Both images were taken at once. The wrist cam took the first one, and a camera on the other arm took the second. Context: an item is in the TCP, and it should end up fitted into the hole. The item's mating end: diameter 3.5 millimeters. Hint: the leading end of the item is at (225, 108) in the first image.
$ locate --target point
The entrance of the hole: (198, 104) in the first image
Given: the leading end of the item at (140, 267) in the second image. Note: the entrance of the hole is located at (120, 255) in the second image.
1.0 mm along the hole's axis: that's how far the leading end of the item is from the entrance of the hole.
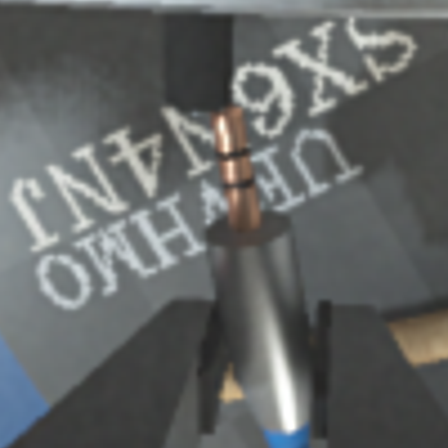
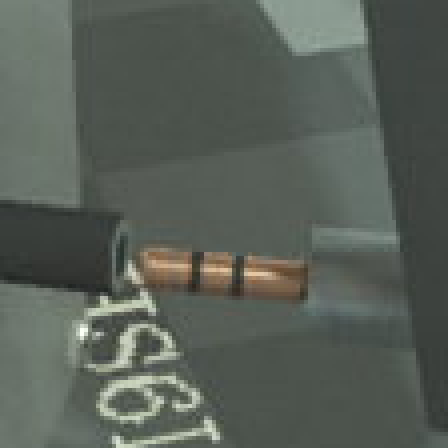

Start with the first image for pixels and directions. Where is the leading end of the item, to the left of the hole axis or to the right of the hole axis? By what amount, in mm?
right, 2.7 mm

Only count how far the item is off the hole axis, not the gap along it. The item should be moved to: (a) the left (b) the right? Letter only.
a

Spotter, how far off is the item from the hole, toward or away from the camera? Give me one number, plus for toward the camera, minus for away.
-2.3 mm

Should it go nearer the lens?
Yes

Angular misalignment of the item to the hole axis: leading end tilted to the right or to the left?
left

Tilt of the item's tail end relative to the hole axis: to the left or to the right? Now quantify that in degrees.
right, 10°

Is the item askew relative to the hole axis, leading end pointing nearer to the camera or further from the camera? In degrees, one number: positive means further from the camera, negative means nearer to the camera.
-4
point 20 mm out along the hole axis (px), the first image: (199, 284)
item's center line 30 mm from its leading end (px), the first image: (271, 352)
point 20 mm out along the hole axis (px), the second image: (360, 285)
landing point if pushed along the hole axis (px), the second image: (129, 265)
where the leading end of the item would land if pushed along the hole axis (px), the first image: (225, 99)
